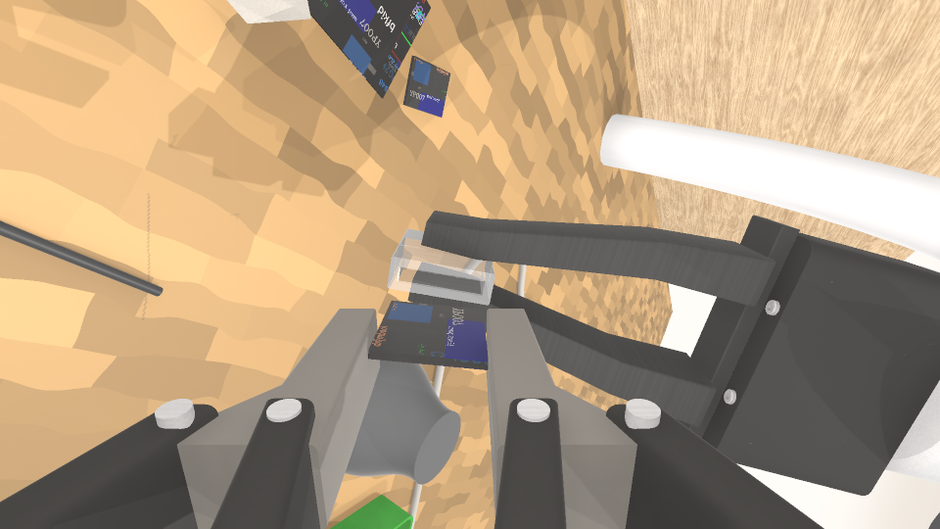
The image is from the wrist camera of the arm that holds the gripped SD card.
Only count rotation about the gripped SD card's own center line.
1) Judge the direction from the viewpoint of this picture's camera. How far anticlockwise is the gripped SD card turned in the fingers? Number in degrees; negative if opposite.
-6.3
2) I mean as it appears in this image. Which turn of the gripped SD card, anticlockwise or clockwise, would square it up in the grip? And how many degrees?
Anticlockwise, 6.3°
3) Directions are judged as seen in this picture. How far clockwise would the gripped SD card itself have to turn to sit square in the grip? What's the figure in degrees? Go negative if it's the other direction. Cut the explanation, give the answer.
-6.3
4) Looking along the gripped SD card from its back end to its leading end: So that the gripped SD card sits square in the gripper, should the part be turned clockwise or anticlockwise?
Anticlockwise
